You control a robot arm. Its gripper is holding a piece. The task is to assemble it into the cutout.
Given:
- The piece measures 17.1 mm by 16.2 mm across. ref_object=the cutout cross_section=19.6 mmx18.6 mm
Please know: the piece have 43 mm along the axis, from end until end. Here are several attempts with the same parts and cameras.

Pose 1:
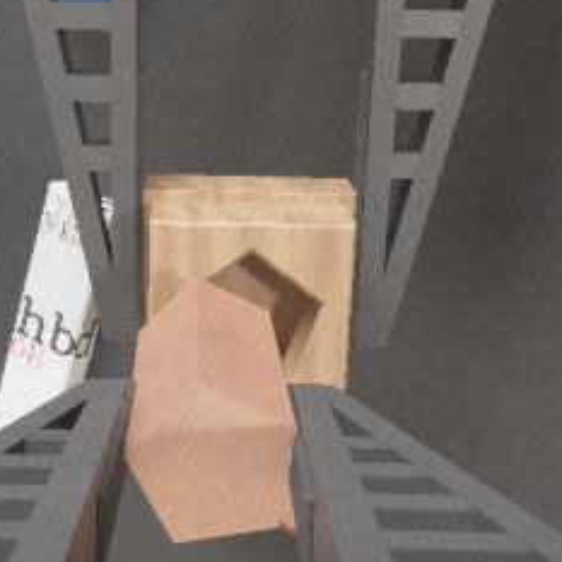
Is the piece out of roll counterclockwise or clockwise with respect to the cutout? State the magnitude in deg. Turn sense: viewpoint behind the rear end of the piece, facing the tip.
Counterclockwise, 10.3°
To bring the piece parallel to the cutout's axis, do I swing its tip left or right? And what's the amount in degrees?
Right, 1.0°
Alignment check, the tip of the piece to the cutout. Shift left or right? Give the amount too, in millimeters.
Right, 5.7 mm
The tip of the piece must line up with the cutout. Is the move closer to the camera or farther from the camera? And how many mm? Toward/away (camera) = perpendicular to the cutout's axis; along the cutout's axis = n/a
Farther, 1.1 mm
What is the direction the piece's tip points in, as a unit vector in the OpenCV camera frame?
[-0.02, -0.36, 0.93]

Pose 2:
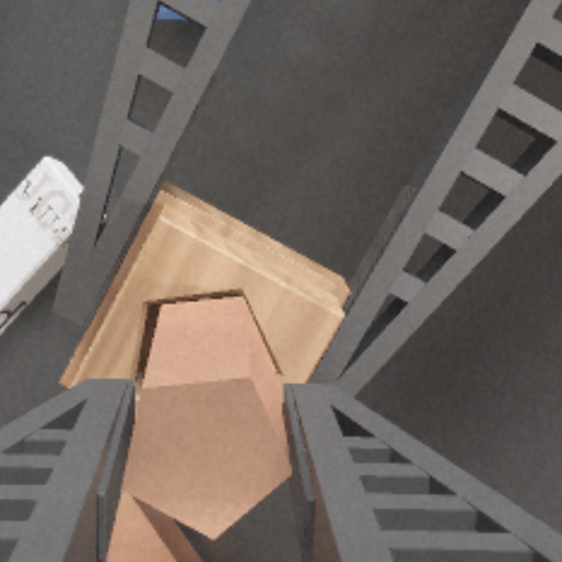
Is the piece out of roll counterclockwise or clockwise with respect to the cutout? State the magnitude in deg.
Clockwise, 1.7°
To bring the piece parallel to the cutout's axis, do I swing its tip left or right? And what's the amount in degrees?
0.0°
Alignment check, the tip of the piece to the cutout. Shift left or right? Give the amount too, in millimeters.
Left, 0.9 mm
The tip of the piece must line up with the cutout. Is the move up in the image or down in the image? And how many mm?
Down, 1.5 mm
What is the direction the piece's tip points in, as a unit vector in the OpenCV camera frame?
[0.01, -0.29, 0.96]

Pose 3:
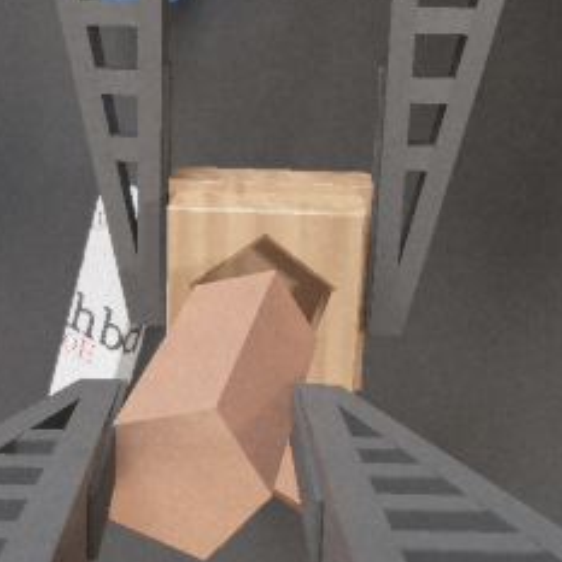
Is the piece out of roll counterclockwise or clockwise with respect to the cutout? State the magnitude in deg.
Clockwise, 20.9°
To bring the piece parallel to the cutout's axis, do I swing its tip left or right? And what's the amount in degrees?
Left, 6.0°
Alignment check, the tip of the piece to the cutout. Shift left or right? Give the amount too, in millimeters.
Right, 1.0 mm
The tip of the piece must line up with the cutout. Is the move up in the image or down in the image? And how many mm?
Down, 2.0 mm
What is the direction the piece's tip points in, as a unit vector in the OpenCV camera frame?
[0.18, -0.43, 0.89]

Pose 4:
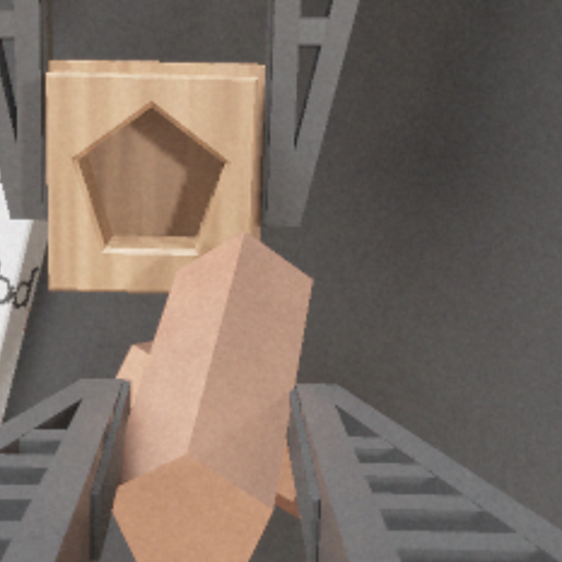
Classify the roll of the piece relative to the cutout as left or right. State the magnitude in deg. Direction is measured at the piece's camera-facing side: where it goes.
0.0°
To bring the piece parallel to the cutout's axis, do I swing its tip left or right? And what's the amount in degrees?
Left, 8.3°
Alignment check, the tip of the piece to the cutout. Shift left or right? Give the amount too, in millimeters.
Left, 12.4 mm
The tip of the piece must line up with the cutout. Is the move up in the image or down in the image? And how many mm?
Up, 12.1 mm
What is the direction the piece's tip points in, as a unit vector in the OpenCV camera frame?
[0.15, -0.62, 0.77]
